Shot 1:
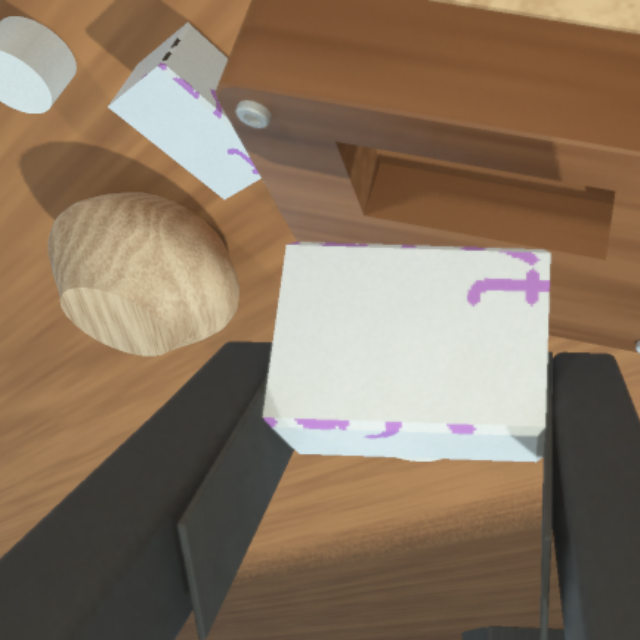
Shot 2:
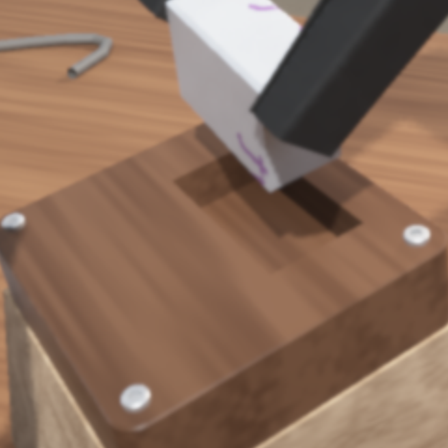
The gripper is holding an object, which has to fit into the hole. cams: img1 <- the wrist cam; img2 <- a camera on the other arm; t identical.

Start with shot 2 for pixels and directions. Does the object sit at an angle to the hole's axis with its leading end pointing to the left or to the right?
left
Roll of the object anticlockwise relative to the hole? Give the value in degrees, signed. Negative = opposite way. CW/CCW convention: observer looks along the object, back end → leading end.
-1
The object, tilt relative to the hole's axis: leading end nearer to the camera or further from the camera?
further
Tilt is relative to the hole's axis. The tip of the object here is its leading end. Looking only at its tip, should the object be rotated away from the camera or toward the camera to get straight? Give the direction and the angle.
Toward the camera, 9°
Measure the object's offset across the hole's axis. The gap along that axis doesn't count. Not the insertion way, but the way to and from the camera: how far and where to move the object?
6 mm closer to the camera
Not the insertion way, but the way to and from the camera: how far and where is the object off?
6 mm too far from the camera
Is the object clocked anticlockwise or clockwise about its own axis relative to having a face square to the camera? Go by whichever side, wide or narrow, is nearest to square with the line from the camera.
anticlockwise
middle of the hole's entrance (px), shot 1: (478, 204)
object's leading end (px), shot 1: (425, 268)
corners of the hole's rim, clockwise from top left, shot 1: (335, 141), (615, 191), (605, 260), (363, 215)
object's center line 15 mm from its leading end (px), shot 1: (417, 368)
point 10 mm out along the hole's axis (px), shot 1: (463, 263)
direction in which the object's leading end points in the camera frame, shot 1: [0.04, -0.94, 0.33]
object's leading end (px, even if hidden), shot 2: (257, 127)
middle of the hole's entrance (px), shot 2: (262, 200)
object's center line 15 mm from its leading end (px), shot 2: (251, 70)
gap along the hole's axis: 14 mm
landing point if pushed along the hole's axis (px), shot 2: (268, 182)
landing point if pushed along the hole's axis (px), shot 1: (448, 184)
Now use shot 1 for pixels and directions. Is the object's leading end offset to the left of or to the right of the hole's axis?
left
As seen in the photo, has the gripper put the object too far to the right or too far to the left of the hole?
It has put it too far to the left.
